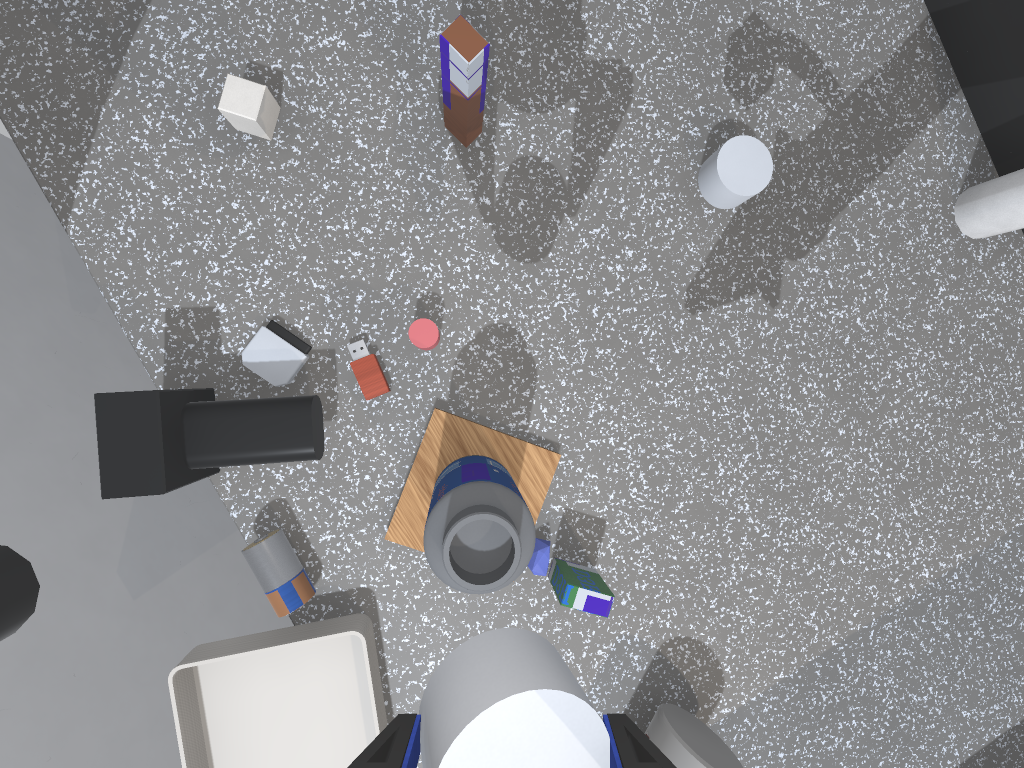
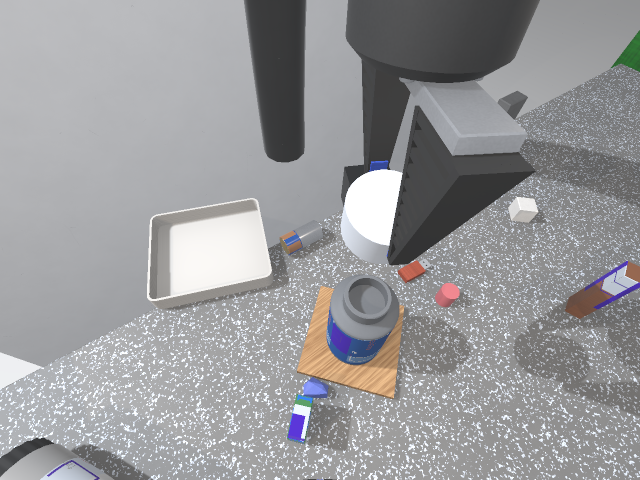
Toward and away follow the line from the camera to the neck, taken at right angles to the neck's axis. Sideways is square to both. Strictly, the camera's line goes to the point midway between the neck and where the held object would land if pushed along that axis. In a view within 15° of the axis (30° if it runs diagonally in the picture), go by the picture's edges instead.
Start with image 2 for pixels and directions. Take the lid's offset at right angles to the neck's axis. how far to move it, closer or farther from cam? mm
farther, 2.9 mm
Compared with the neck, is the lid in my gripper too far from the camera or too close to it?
It's too close to the camera.
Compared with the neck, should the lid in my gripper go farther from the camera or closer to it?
It should go farther from the camera.
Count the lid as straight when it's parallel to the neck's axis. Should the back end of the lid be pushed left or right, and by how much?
Left, 3.7°
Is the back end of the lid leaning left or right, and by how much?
Right, 3.7°
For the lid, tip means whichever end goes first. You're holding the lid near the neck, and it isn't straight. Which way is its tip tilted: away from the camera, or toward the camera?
away
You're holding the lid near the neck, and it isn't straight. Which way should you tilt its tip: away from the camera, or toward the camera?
toward
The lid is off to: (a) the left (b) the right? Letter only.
a
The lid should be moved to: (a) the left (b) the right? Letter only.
b
